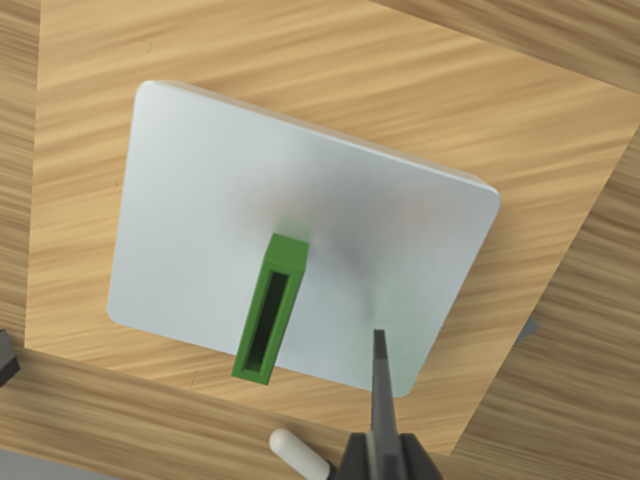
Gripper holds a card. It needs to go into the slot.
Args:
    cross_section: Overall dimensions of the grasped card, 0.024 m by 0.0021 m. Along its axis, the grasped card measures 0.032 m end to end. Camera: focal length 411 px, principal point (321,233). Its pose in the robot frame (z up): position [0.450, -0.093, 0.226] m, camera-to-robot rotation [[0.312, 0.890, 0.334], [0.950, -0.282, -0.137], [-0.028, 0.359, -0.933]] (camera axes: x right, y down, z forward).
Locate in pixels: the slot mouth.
(265,326)
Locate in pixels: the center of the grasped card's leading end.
(377,382)
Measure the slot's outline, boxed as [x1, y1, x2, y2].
[243, 272, 289, 375]
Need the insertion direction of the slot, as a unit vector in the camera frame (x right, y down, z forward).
[0.03, -0.36, 0.93]
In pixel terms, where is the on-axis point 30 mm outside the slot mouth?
(232,447)
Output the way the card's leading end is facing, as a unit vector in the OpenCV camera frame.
[0.09, -0.25, 0.96]
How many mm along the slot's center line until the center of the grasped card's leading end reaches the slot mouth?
5.0 mm
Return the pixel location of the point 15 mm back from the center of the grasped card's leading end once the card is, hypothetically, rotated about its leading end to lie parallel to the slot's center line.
(385,443)
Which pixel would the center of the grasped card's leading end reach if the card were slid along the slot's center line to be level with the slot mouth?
(374,366)
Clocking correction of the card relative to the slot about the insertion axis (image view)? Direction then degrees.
CW 18 deg
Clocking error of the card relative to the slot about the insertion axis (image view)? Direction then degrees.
CCW 18 deg
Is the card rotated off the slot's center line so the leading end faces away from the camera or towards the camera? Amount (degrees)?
6° away
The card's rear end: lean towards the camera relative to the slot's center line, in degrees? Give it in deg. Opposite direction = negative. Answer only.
6
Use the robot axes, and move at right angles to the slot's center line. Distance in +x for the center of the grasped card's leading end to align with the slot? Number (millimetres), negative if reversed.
-16.3
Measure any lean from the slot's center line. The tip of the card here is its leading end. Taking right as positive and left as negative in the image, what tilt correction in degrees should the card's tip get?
-4°
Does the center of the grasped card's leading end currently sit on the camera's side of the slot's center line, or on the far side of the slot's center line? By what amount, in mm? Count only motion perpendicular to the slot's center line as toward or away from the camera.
8.6 mm to the far side
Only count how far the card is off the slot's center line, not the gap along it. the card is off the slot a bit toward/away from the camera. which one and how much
away, 8.6 mm
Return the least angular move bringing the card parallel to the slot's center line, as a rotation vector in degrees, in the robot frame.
[-1, 7, 0]
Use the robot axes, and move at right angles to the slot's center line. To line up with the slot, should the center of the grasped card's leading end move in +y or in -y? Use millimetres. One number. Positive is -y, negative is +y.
19.1
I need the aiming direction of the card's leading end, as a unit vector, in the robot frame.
[0.13, 0.02, -0.99]
